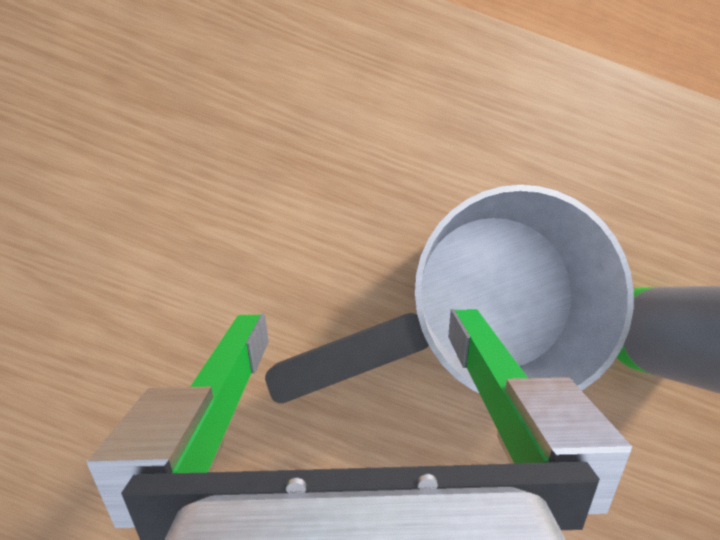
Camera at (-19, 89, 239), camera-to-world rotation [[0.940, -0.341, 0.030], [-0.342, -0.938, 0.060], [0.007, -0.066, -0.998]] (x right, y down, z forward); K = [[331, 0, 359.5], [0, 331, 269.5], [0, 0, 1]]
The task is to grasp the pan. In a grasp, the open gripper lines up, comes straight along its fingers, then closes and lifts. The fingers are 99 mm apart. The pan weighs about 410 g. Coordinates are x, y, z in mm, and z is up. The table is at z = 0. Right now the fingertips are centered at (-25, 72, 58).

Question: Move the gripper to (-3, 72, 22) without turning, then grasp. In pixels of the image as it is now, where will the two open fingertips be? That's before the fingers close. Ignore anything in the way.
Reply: (313, 310) and (465, 307)

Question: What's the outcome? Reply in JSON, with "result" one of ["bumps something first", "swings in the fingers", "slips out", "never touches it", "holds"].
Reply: {"result": "swings in the fingers"}

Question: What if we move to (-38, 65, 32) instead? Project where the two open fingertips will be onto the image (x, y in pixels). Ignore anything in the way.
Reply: (262, 340) and (422, 337)

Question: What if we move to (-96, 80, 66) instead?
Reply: (125, 363) and (319, 358)

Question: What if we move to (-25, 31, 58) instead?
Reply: (292, 400) and (476, 395)

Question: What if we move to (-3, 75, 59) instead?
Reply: (303, 308) and (485, 304)
